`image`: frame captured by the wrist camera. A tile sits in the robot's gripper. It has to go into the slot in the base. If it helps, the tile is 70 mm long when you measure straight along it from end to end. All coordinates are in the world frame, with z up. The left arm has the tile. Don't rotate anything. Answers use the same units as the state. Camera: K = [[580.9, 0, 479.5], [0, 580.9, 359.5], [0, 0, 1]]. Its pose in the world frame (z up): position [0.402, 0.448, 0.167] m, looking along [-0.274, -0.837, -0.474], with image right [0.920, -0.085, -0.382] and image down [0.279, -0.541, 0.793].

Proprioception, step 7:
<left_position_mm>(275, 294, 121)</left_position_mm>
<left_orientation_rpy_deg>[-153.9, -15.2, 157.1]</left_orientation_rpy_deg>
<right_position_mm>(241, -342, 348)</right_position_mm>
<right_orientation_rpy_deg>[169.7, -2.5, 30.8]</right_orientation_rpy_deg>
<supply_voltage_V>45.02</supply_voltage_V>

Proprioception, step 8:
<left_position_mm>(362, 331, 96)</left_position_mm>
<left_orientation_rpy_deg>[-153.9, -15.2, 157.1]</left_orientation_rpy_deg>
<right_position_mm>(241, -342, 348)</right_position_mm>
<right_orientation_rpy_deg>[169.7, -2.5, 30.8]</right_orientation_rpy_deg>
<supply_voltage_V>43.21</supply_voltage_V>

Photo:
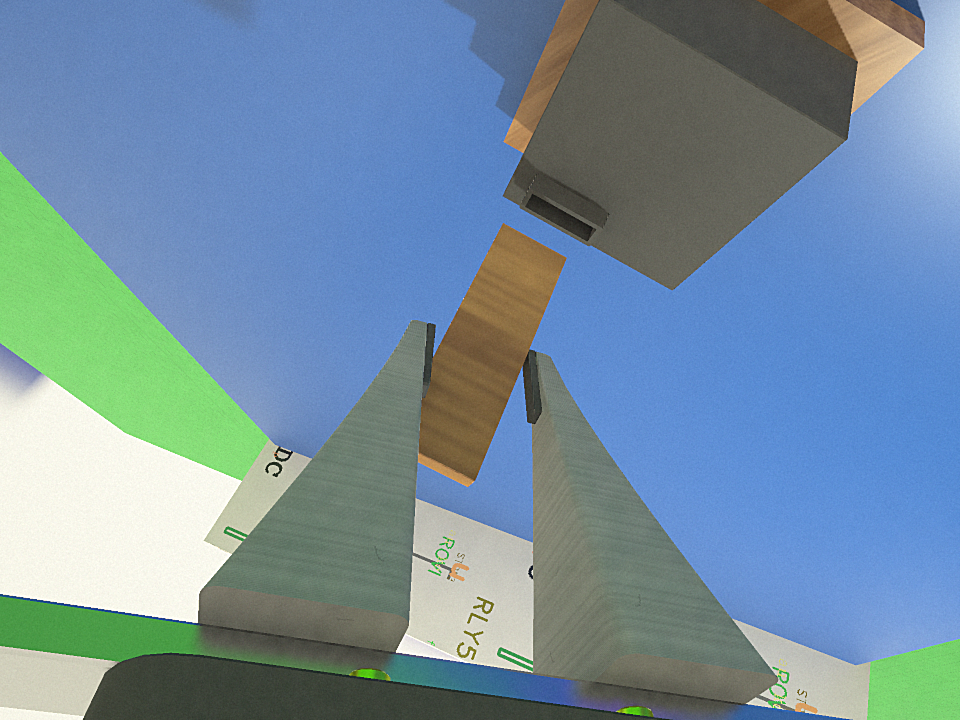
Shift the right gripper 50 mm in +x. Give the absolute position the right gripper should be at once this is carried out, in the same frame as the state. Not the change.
(291, -342, 348)
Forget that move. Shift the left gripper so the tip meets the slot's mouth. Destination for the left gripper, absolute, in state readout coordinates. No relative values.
(366, 332, 84)
